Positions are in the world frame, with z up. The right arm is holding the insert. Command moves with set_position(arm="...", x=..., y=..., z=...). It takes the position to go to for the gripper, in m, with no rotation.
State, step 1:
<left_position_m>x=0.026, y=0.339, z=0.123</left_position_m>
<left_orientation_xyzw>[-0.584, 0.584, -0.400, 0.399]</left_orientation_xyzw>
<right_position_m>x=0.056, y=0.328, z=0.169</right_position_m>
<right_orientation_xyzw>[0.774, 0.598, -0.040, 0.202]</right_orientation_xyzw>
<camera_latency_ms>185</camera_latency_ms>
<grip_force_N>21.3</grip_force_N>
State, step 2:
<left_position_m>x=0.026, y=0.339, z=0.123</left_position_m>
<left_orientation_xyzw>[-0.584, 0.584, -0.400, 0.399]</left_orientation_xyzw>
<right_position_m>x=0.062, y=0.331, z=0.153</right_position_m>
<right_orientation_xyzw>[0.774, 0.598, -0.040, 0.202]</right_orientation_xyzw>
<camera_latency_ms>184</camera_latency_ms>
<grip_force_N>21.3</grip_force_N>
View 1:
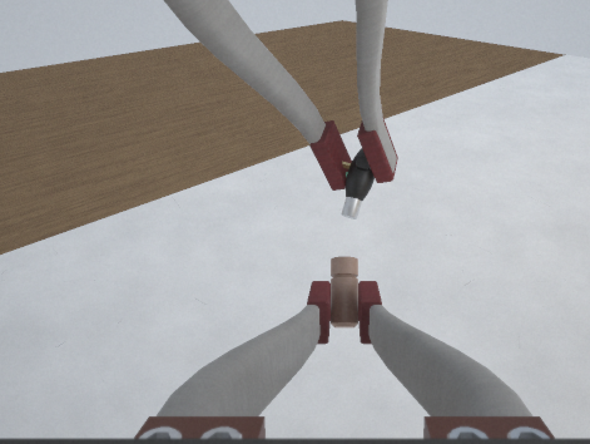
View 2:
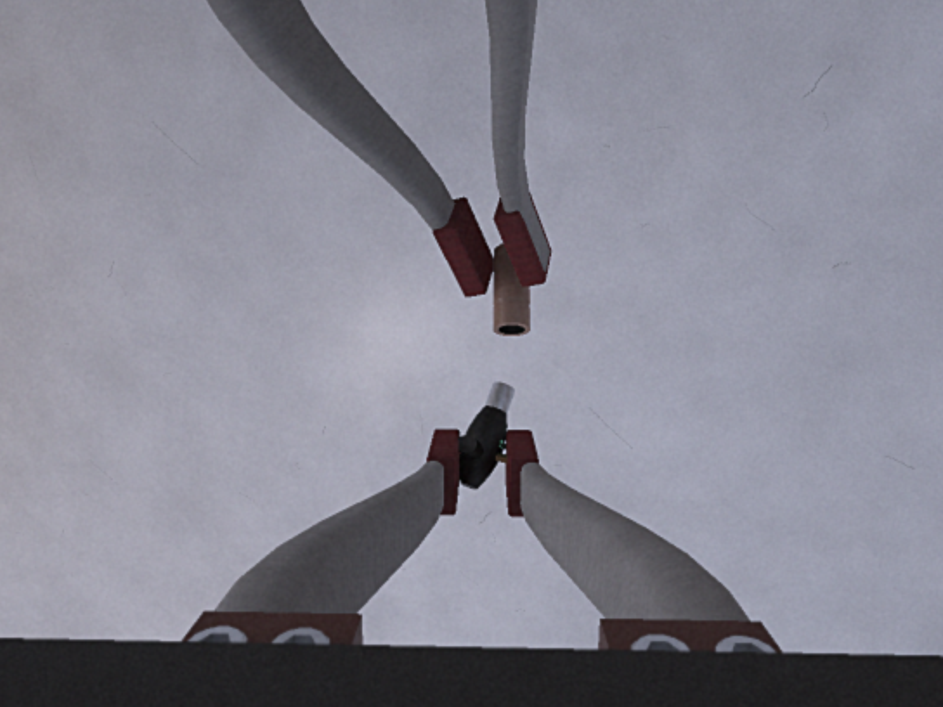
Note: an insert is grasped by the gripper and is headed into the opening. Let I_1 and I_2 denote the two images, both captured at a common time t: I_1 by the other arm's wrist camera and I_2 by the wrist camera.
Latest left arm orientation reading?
[-0.584, 0.584, -0.400, 0.399]
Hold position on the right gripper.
set_position(arm="right", x=0.062, y=0.331, z=0.153)
